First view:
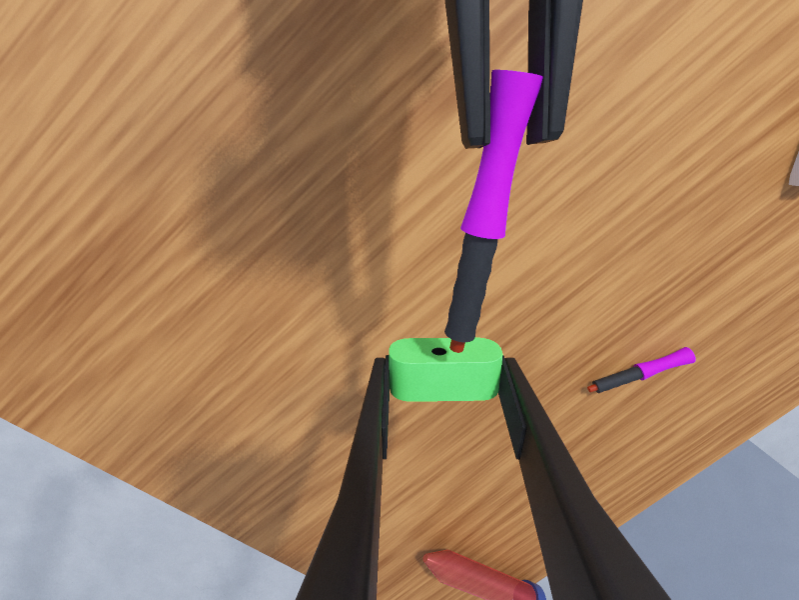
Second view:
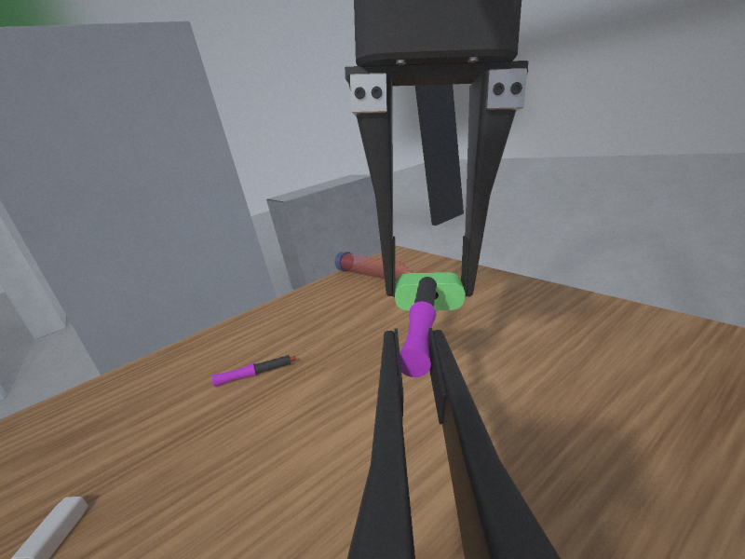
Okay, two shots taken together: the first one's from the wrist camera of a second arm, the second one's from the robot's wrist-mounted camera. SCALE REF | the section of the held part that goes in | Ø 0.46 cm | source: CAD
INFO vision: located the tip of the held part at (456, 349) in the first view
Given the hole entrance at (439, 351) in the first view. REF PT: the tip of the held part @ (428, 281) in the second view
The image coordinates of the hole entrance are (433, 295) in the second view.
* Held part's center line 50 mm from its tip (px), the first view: (491, 191)
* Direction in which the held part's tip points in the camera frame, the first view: [-0.13, 0.89, 0.43]
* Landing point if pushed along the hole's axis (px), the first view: (455, 372)
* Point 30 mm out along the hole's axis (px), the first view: (442, 272)

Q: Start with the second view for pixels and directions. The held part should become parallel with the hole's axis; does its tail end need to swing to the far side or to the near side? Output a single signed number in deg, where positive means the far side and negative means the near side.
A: 3

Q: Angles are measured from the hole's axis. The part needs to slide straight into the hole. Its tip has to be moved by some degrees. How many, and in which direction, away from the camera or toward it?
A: 3 degrees, toward the camera.
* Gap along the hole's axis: 9 mm
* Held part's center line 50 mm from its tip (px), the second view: (420, 326)
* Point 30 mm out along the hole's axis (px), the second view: (438, 321)
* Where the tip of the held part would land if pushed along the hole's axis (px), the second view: (427, 274)

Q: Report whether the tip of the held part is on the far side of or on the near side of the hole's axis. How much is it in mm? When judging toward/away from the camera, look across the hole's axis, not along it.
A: Near side, 14 mm

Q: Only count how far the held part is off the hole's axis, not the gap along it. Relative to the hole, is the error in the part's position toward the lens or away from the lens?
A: Toward the lens

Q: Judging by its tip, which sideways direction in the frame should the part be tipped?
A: Left

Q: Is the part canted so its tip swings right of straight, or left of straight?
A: Right
